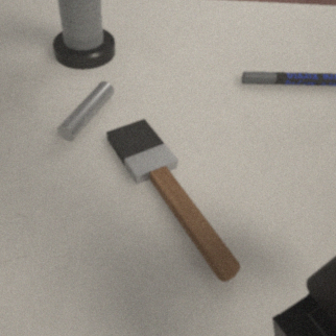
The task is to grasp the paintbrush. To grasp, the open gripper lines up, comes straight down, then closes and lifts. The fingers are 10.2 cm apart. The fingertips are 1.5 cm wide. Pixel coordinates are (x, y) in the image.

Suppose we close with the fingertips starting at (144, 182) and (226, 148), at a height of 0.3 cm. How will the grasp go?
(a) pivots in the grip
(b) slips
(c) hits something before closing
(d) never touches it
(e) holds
c
